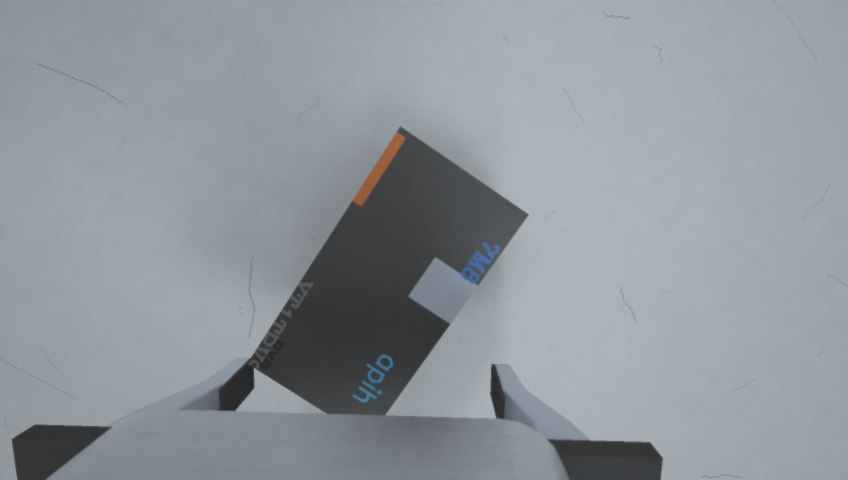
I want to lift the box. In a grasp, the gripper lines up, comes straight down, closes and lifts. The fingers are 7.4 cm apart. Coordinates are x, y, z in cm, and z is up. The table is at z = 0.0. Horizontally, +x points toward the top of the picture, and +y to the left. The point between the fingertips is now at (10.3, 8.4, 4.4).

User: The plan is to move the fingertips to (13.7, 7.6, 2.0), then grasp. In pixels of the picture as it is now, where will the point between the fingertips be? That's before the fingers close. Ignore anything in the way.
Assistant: (404, 256)

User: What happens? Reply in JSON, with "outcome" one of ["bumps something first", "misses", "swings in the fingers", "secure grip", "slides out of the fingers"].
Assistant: {"outcome": "secure grip"}

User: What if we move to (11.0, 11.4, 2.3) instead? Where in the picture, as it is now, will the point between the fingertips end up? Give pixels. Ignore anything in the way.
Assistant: (297, 331)

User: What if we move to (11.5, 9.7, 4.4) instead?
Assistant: (329, 338)

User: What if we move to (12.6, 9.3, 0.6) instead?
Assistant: (361, 276)
